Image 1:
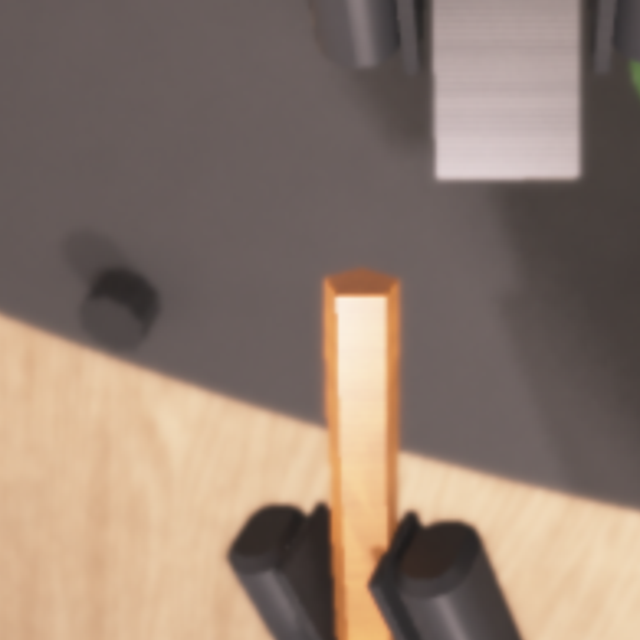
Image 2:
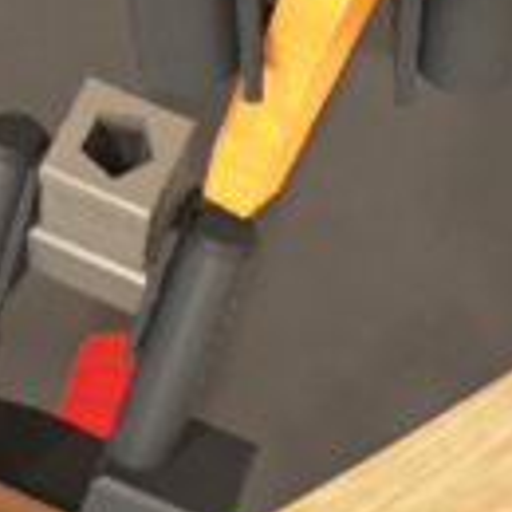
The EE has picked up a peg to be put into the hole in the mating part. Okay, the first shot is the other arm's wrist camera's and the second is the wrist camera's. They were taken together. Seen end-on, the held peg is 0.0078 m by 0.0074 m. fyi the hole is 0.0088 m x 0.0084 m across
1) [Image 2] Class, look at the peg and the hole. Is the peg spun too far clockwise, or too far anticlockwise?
anticlockwise
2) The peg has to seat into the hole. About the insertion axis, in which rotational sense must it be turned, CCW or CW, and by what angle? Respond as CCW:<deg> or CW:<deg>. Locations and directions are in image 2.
CW:12.2
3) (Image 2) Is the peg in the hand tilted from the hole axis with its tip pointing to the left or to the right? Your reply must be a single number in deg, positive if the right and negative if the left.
-2.8
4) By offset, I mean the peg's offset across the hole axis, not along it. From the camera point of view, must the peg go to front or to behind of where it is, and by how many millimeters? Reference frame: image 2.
To behind, 7 mm
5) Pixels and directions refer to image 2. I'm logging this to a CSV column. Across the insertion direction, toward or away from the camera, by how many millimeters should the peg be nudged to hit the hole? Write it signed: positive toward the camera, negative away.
-7
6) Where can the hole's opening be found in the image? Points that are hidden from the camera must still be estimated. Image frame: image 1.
[507, 160]
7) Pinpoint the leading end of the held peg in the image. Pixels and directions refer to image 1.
[361, 281]
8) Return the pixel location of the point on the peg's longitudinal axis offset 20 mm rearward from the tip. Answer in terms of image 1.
[363, 444]
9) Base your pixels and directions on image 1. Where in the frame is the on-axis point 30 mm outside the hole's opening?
[511, 413]
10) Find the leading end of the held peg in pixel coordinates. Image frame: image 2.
[239, 182]
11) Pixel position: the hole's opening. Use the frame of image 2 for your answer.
[118, 143]
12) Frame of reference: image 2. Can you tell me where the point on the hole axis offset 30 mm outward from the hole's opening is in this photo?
[129, 17]
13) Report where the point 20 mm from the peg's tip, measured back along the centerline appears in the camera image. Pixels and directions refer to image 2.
[273, 104]
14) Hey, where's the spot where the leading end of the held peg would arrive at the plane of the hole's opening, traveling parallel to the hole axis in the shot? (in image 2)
[227, 222]
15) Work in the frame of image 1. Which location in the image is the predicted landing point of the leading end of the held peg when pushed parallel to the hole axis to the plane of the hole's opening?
[355, 171]
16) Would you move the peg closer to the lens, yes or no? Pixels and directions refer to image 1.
No
